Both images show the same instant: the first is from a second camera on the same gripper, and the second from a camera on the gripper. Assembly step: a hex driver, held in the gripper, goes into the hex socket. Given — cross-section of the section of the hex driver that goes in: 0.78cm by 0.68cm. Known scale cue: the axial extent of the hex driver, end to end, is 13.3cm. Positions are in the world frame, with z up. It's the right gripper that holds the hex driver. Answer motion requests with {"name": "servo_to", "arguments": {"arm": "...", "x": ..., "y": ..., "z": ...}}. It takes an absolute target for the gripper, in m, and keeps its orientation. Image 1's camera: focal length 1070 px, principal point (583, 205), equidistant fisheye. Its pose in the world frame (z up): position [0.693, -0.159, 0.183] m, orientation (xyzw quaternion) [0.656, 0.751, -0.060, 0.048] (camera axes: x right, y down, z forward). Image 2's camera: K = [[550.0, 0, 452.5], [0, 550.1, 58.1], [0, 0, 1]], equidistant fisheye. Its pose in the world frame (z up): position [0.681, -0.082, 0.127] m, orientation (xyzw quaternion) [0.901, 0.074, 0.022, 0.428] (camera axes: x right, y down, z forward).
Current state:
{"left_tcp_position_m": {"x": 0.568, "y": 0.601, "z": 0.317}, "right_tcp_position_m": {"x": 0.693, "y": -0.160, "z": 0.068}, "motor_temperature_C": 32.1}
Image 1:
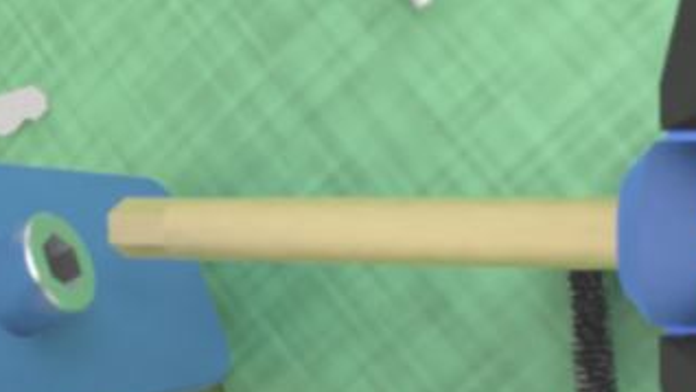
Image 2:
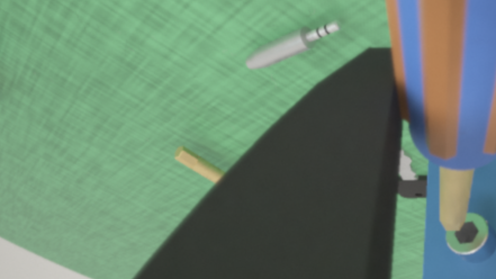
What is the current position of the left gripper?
{"x": 0.568, "y": 0.601, "z": 0.317}

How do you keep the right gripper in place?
{"name": "servo_to", "arguments": {"arm": "right", "x": 0.693, "y": -0.160, "z": 0.068}}

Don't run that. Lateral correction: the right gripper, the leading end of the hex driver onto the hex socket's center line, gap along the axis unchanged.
{"name": "servo_to", "arguments": {"arm": "right", "x": 0.693, "y": -0.160, "z": 0.068}}
